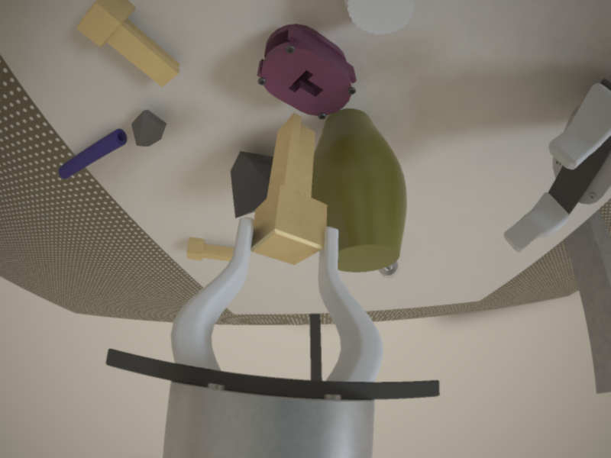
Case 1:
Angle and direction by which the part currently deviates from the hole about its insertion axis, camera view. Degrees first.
5° counterclockwise

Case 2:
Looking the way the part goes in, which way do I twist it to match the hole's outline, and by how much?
Clockwise, 5°

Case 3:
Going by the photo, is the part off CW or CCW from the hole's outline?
It's off 5° CCW.

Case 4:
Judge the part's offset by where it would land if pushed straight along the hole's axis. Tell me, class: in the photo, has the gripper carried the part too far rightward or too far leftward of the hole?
It has carried it too far leftward.

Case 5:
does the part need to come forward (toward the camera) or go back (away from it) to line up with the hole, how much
forward, 6.5 mm

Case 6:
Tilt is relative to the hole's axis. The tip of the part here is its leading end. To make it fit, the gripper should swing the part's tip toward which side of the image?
Left

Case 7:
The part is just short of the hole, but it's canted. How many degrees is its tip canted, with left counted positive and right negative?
-4°
